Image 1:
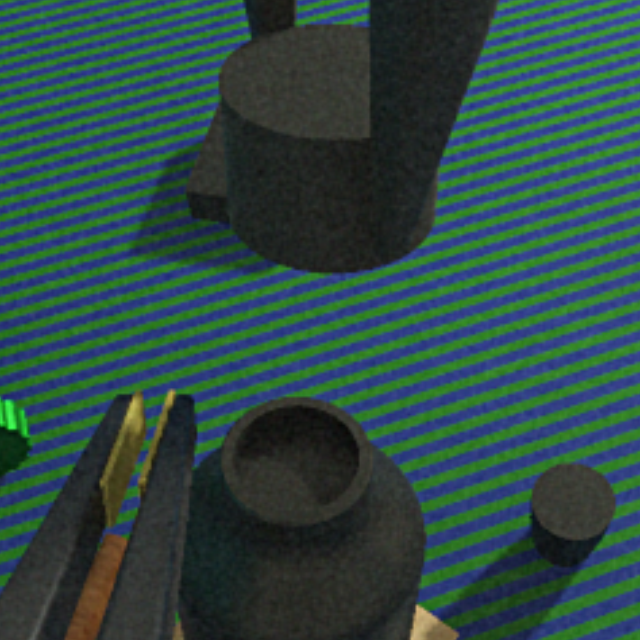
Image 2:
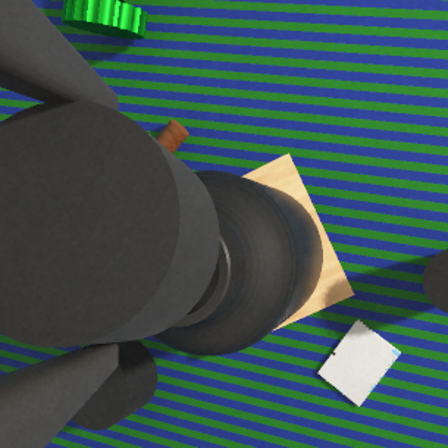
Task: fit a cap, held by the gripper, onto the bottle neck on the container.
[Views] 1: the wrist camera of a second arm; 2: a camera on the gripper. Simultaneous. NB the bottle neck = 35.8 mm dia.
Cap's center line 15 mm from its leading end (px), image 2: (93, 231)
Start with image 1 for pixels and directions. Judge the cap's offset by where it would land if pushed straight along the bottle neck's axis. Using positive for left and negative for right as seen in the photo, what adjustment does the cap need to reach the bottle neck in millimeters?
+7.3 mm
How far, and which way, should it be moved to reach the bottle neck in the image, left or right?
7.3 mm left
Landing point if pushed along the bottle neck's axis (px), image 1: (327, 407)
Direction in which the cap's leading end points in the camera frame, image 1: [-0.04, 0.72, 0.69]
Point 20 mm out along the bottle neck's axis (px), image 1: (295, 406)
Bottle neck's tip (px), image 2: (173, 268)
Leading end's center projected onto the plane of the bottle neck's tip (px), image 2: (213, 237)
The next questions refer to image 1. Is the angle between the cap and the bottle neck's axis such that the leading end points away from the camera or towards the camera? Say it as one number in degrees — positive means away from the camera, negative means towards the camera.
-8
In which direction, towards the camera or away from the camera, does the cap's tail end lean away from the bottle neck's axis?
Away
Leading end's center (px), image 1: (332, 209)
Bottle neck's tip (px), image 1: (296, 456)
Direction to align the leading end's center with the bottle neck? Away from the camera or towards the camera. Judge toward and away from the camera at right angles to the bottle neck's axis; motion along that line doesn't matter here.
Towards
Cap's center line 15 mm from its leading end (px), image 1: (332, 143)
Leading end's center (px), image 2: (123, 241)
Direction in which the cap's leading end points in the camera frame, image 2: [0.15, 0.13, 0.98]
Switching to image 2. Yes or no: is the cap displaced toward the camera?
Yes
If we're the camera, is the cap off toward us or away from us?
toward us
